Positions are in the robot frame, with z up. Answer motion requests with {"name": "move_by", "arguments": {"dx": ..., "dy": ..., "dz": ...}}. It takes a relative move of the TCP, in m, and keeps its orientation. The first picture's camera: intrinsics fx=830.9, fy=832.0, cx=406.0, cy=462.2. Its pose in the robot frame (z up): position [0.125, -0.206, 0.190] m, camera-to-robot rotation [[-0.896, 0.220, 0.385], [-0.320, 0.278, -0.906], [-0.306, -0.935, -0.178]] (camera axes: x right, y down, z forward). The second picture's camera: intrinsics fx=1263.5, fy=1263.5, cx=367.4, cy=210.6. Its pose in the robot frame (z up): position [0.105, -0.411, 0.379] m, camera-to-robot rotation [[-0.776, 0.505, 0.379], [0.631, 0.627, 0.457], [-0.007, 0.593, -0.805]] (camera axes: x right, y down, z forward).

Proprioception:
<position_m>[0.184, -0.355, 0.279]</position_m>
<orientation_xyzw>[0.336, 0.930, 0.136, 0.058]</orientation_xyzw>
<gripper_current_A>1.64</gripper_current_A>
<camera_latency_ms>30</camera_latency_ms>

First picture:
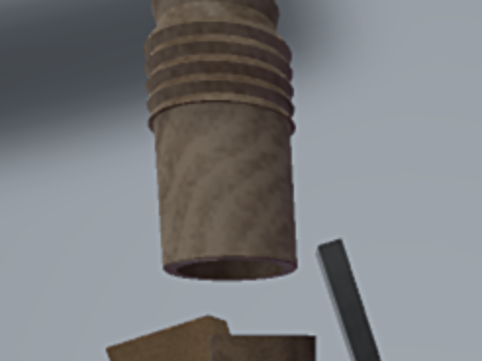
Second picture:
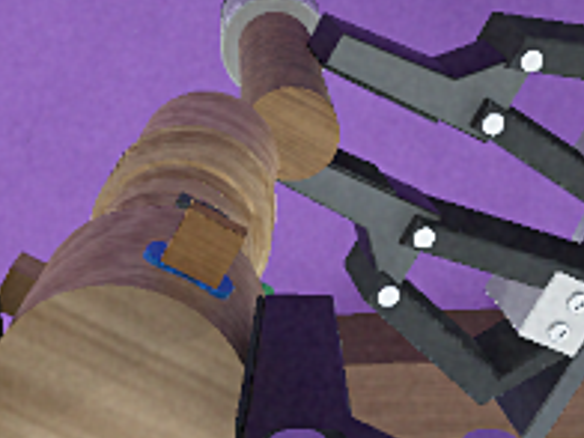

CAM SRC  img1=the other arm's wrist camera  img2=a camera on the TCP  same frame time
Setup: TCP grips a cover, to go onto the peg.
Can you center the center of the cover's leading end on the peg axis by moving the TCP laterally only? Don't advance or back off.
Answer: {"name": "move_by", "arguments": {"dx": -0.011, "dy": 0.009, "dz": -0.002}}
